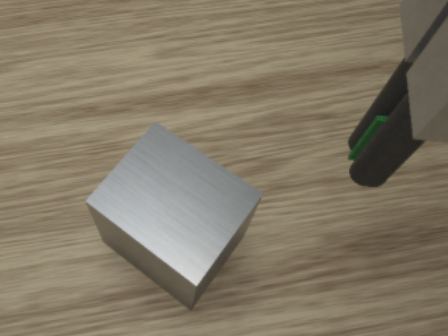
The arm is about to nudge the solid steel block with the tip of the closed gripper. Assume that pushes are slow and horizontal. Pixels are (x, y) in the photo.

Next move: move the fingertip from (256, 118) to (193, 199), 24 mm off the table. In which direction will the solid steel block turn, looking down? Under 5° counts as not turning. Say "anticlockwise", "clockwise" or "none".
none
